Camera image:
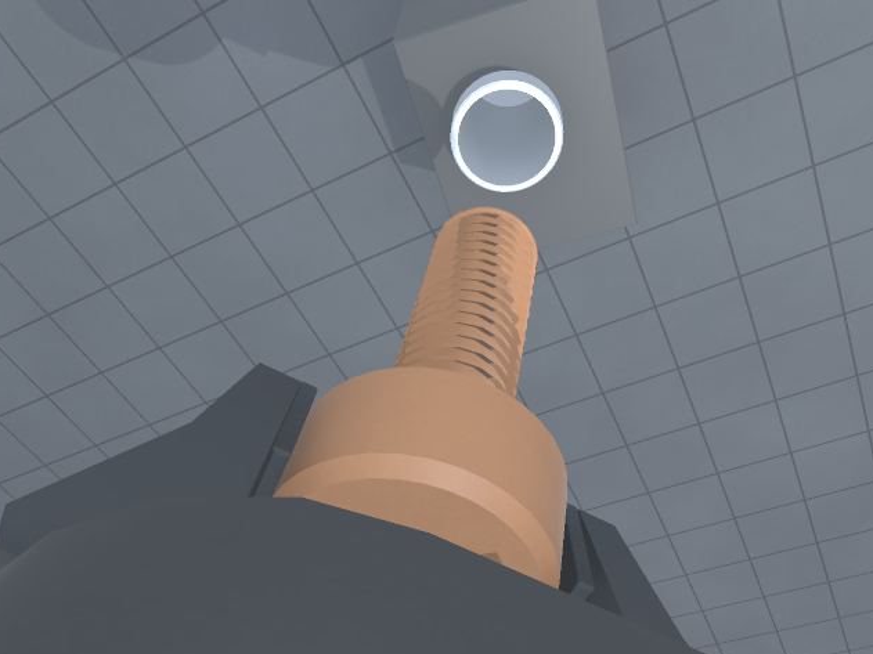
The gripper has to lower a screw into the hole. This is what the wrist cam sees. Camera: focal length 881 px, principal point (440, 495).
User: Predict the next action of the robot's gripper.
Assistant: Tilt the screw's rear end 6° to the right, pivoting on its tip. Shift the screw 3 mm to the right and 7 mm nearer to the camera. Then push it straight in.

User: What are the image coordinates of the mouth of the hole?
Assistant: (506, 139)

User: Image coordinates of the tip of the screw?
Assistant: (487, 253)

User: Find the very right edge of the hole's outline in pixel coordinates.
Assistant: (555, 140)

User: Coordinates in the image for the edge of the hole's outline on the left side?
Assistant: (457, 138)

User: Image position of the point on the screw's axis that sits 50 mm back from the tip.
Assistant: (445, 418)

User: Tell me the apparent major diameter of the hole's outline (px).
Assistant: 99 px

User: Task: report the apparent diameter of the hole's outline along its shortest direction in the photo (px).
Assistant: 95 px

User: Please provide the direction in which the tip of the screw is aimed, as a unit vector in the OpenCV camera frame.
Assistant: [0.16, -0.69, 0.71]

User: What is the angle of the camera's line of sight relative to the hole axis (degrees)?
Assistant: 23°

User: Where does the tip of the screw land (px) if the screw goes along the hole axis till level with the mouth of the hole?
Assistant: (491, 169)
